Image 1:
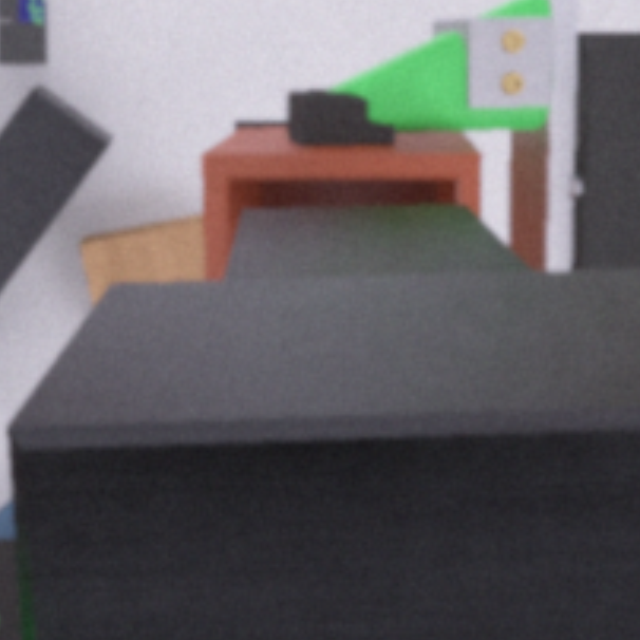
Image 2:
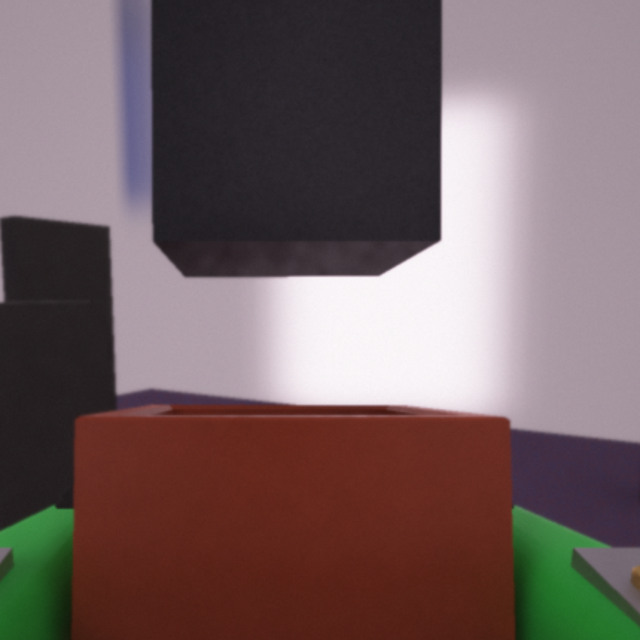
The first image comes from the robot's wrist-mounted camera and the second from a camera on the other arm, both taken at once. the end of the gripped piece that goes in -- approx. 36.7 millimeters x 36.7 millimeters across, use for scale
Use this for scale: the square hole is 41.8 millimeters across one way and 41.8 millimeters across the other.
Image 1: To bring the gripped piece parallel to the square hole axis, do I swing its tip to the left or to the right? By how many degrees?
3.6° right
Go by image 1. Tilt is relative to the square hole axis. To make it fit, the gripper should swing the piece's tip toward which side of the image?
Right
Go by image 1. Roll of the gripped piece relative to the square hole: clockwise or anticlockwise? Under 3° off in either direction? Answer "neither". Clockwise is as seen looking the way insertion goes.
neither
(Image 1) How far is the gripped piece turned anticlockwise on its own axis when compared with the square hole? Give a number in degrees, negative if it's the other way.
0.8
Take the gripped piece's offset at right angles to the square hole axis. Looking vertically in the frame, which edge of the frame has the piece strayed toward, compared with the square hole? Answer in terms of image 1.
The top edge
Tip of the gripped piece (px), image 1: (356, 315)
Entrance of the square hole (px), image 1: (342, 292)
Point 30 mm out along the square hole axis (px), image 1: (338, 329)
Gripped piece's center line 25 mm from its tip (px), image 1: (365, 353)
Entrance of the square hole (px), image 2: (283, 408)
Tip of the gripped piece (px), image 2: (288, 262)
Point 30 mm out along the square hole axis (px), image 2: (283, 224)
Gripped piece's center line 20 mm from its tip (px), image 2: (287, 135)
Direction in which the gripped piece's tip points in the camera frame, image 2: [0.00, 1.00, 0.01]
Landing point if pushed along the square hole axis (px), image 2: (288, 409)
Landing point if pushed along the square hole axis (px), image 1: (358, 288)
